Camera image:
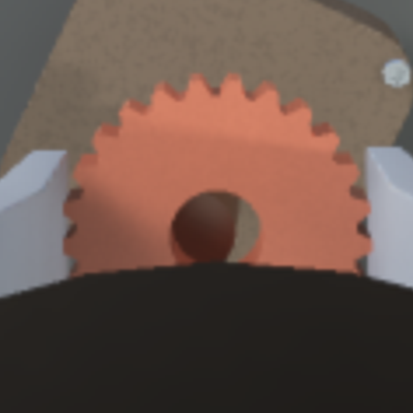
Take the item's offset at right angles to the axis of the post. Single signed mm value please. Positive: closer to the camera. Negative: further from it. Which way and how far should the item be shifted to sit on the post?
-4
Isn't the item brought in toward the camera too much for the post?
Yes
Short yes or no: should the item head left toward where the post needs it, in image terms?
Yes
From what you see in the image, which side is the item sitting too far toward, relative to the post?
The right
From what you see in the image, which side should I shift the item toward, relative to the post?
The left
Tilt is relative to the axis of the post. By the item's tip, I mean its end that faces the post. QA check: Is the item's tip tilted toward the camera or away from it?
The tip is tilted 5.0° away from the camera.
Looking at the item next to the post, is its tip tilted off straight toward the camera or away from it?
Its tip is tilted off away from the camera.
